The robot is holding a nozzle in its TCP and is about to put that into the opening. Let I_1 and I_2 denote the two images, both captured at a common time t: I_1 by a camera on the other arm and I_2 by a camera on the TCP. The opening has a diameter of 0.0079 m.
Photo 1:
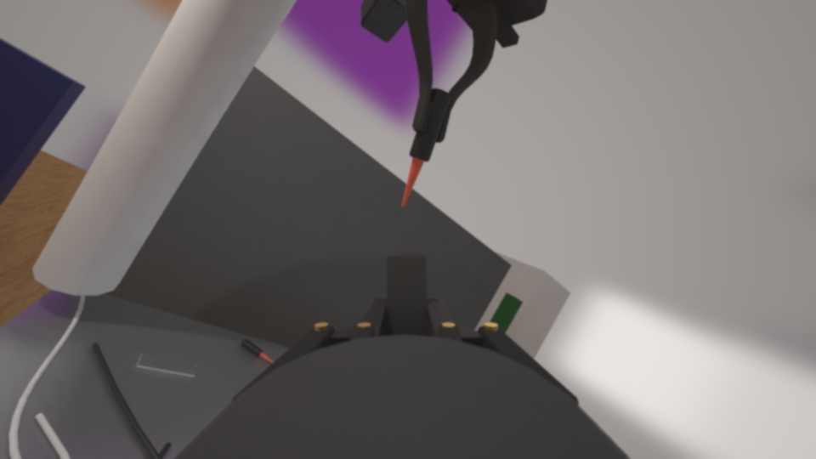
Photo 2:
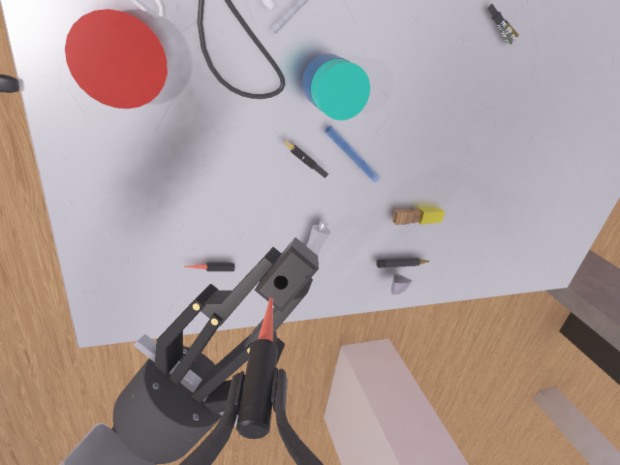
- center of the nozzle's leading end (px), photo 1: (402, 206)
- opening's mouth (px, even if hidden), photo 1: (404, 256)
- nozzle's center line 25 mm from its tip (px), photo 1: (417, 163)
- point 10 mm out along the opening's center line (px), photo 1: (404, 238)
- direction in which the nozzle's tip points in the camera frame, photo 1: [-0.32, 0.93, 0.19]
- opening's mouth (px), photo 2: (280, 282)
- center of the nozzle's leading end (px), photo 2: (271, 298)
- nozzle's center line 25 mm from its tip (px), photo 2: (265, 341)
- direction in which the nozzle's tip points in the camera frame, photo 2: [0.02, -0.59, 0.81]
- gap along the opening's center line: 27.6 mm
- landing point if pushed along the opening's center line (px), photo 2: (276, 285)
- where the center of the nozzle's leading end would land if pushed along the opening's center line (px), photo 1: (402, 255)
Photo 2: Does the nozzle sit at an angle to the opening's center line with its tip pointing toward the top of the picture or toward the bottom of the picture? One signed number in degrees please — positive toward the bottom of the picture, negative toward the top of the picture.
-31
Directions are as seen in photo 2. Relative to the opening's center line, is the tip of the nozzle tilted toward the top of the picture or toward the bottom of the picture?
up
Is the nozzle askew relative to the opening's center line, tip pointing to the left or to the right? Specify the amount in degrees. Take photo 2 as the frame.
1° right
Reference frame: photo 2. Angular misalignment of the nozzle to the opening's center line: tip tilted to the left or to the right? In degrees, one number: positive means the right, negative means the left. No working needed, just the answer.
1
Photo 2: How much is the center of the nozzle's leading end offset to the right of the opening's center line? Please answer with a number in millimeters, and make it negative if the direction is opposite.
-2.5
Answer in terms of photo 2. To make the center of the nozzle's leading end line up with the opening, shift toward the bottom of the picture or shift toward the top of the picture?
up
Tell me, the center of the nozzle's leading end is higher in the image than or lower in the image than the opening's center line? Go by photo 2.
lower
